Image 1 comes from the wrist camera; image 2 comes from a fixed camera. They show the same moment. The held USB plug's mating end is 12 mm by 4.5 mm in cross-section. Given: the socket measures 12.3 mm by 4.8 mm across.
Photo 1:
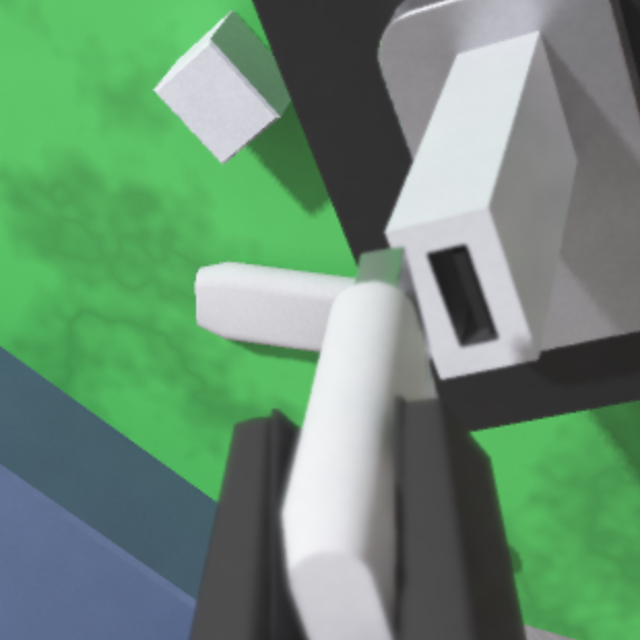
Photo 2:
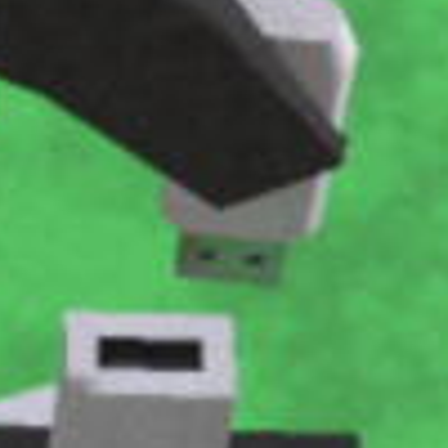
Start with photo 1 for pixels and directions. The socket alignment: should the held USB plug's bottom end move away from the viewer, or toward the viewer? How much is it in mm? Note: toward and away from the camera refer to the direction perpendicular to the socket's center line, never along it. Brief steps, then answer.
Photo 1: tip at [396, 302], socket at [463, 296]
Photo 2: tip at [226, 267], socket at [150, 354]
Let g be the gap along the axis, d the offset away from photo 1's camera, and s the offset to the right in photo 1
s ≈ -6.4 mm
In photo 1 it looks 2.3 mm out along the axis: 0.5 g + 0.86 d + 0.03 s = 2.3
In photo 2 it looks 7.0 mm across the axis (right is positive): -0.9 d - 0.43 s = 7.0
Solving: g = 13.1 mm, d = -4.7 mm
Answer: 4.7 mm away
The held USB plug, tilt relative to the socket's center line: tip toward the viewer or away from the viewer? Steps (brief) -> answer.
Tip at [396, 302]
30 mm back along its center line: [369, 472]
If it were straight, that would be at [332, 478]
The difference has a component of 16.0 px toward the viewer
At about 9.37 px/mm, that's 16.0 / 9.37 = 1.7 mm
Its back end leans asin(1.7 / 30) = 3° that way, so its tip points away from the viewer
Answer: Away
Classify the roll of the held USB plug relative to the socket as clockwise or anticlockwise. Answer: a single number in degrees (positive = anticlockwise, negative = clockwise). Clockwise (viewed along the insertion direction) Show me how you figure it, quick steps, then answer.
Across its tip, its midline runs from [374, 306] to [418, 298]
Matched to the socket, that would run from [375, 308] to [417, 296]
So it's rolled about 6° clockwise
Answer: -6
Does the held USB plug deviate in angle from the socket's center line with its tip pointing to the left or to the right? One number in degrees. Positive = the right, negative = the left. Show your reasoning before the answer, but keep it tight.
Tip at [396, 302]
30 mm back along its center line: [369, 472]
If it were straight, that would be at [332, 478]
The difference has a component of 32.5 px to the right
At about 11.94 px/mm, that's 32.5 / 11.94 = 2.7 mm
Its back end leans asin(2.7 / 30) = 5° that way, so its tip points to the left
Answer: -5
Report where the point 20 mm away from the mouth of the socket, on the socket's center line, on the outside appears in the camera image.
[434, 396]
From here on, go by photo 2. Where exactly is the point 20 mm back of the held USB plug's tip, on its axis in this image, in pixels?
[245, 169]
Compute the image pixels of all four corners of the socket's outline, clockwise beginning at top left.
[95, 336], [203, 338], [205, 372], [97, 369]
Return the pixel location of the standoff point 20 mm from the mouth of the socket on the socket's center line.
[166, 245]
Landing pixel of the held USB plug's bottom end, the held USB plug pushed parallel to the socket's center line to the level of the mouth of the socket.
[214, 337]
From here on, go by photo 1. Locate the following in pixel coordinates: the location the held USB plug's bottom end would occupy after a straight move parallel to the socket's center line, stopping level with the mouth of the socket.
[418, 242]
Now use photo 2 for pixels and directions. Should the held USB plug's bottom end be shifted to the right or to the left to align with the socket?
Left
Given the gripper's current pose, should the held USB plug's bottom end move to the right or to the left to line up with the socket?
Left
